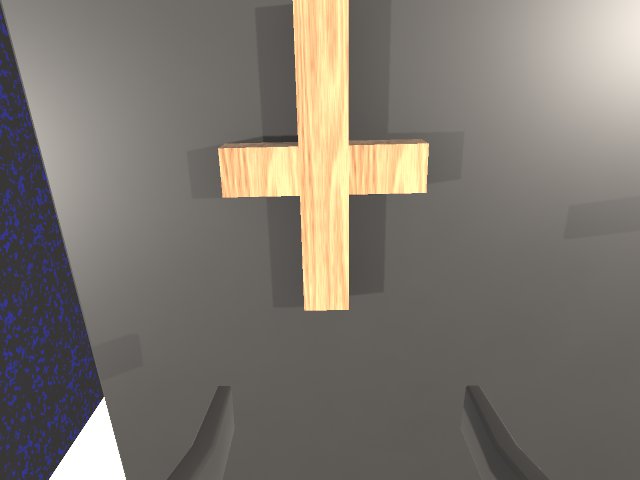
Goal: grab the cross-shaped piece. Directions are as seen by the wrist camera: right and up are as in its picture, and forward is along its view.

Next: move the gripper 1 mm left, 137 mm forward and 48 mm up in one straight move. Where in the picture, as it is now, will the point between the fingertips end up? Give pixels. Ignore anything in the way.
(333, 250)

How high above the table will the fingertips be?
-17 mm

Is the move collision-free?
No.
